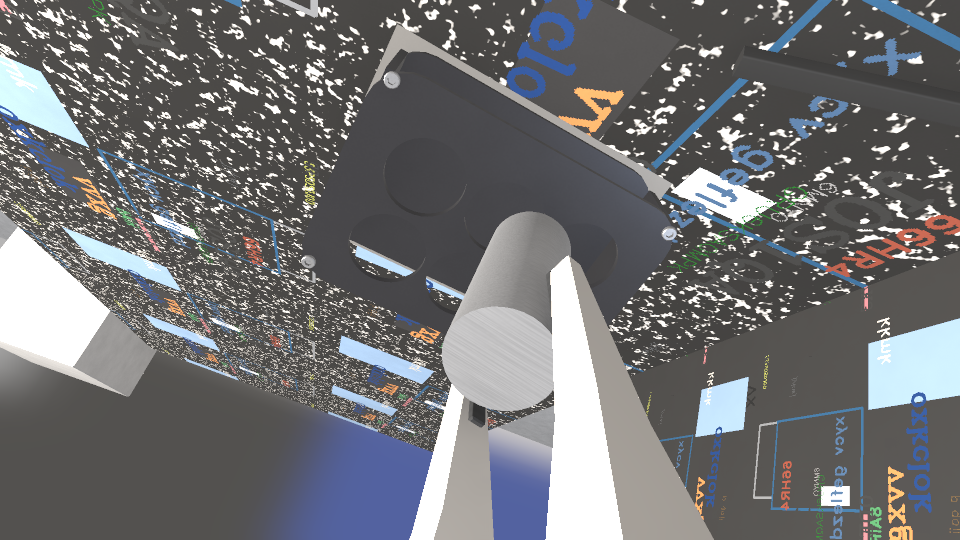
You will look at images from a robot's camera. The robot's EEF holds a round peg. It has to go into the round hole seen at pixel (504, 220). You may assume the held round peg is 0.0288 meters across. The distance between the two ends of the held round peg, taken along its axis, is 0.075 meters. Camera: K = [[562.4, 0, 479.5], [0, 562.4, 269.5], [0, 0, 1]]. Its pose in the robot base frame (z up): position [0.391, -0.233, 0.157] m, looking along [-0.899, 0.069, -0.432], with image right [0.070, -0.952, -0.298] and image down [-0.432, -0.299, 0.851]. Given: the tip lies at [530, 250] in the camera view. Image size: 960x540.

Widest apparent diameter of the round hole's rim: 80 px
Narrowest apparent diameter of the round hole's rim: 72 px
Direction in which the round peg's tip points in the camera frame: [0.18, -0.38, 0.91]
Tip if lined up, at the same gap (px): [505, 229]
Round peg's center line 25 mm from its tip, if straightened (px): [534, 287]
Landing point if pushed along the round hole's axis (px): [529, 240]
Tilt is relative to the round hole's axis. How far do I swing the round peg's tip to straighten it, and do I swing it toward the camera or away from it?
9°, toward the camera
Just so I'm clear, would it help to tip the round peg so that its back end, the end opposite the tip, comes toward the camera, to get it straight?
No
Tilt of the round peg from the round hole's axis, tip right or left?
Right
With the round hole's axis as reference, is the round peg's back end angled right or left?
Left
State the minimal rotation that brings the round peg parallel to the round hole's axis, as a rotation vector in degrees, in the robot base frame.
[8, -5, -7]
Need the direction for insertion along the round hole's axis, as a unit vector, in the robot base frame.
[-0.55, 0.19, -0.81]
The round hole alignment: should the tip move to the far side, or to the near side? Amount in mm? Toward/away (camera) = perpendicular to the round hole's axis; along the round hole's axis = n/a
9 mm to the near side
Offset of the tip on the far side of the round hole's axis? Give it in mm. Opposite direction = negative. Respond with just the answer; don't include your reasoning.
9
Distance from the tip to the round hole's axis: 12 mm
